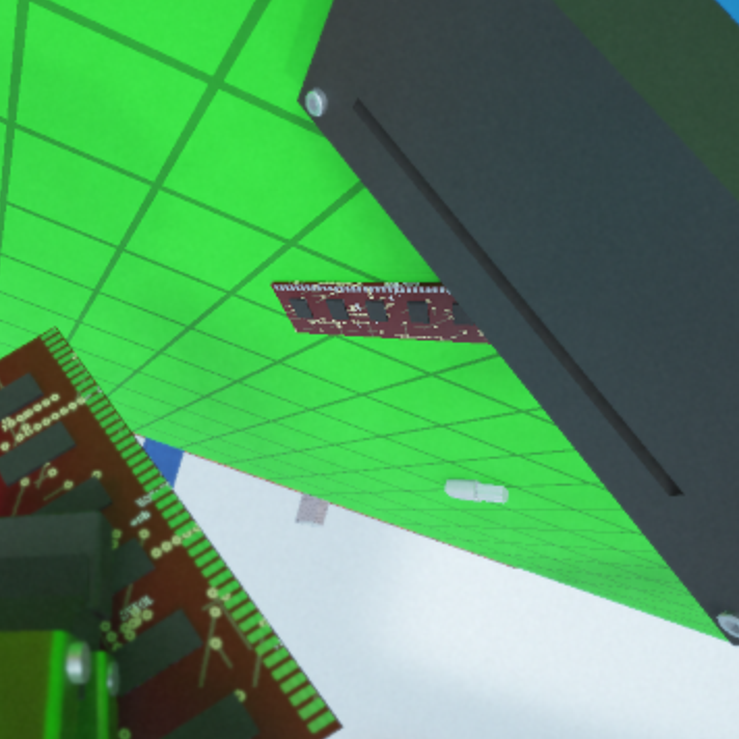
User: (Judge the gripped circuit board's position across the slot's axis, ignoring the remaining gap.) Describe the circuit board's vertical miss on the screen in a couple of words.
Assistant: Too far up

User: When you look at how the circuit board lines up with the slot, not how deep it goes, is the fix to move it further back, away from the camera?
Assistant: Yes

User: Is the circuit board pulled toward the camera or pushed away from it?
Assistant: pulled

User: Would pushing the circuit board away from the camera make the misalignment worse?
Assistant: No
